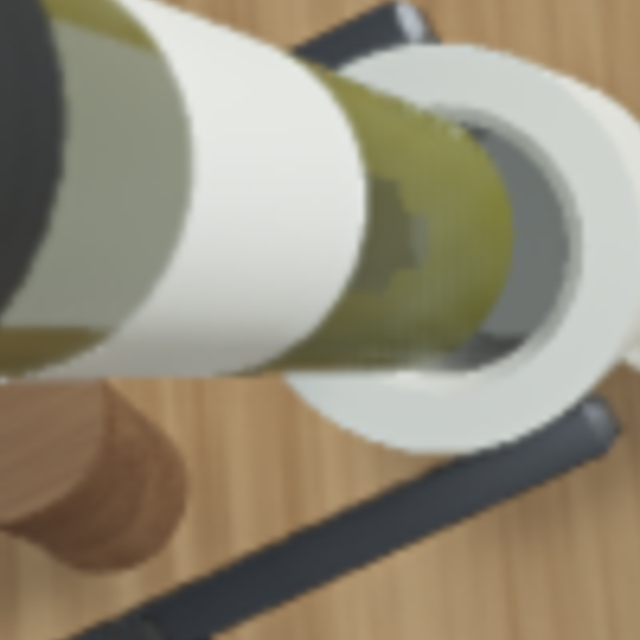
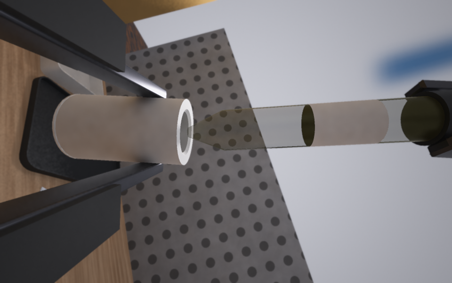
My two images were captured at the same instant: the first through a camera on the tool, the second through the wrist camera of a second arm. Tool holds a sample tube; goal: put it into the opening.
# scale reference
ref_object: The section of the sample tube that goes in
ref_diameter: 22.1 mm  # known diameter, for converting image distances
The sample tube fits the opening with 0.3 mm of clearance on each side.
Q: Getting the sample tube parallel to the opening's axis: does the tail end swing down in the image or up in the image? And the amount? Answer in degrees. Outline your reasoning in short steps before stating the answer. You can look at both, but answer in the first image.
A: Tip at (440, 247)
50 mm back along its center line: (264, 216)
If it were straight, that would be at (335, 267)
The difference has a component of 50.9 px up in the image
At about 14.45 px/mm, that's 50.9 / 14.45 = 3.5 mm
Its tail end leans asin(3.5 / 50) = 4° that way, so its tip points down in the image
Final answer: Down, 4°

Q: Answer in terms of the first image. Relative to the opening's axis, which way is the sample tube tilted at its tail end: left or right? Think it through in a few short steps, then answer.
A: Tip at (440, 247)
50 mm back along its center line: (264, 216)
If it were straight, that would be at (335, 267)
The difference has a component of 72.5 px left
At about 14.3 px/mm, that's 72.5 / 14.3 = 5.1 mm
Its tail end leans asin(5.1 / 50) = 6° that way, so its tip points right
Final answer: Left
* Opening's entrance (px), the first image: (439, 248)
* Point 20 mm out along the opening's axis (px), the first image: (404, 255)
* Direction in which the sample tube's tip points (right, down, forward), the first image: [0.17, 0.04, 0.98]
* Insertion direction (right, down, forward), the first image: [0.07, -0.03, 1.00]
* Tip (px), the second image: (188, 132)
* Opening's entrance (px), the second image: (186, 132)
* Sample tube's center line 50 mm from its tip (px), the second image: (280, 127)
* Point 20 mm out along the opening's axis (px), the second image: (222, 134)
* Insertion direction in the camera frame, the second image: [-1.00, -0.05, 0.04]
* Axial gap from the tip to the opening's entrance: 1.3 mm
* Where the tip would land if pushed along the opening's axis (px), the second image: (186, 132)
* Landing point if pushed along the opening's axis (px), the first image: (442, 247)
